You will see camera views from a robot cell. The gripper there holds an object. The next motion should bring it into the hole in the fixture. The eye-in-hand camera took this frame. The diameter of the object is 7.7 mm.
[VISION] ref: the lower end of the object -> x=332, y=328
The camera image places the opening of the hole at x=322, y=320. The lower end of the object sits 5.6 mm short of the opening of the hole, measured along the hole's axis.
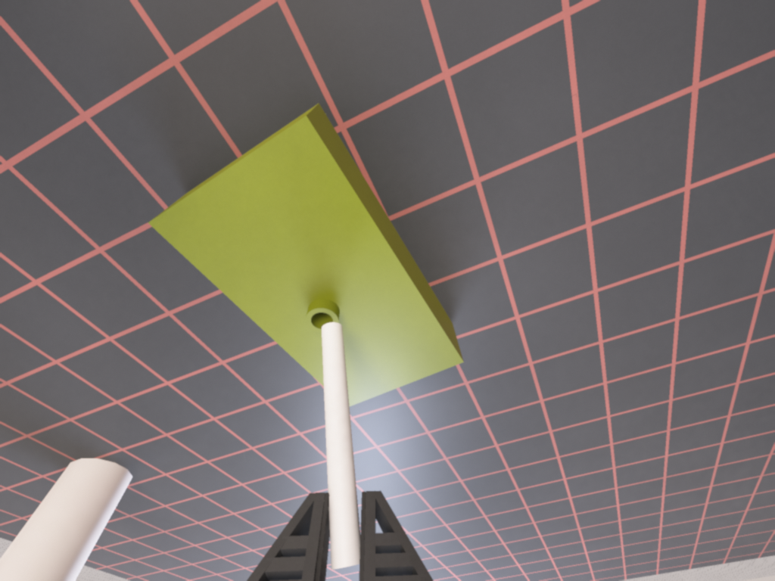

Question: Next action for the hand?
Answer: Tilt the object's tail end 11 deg to the left and 15 deg toward the viewer, pivoting on its tip. Move the object 4 mm to the left and 2 mm away from the viewer. Then slide it straight in.
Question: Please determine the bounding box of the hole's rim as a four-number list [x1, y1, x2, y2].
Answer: [310, 312, 333, 329]
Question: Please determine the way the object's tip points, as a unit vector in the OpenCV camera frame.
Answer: [-0.16, -0.78, 0.61]
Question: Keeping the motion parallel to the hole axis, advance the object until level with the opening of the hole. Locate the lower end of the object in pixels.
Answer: x=333, y=318
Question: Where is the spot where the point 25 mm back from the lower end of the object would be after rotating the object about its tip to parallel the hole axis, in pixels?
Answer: x=323, y=382
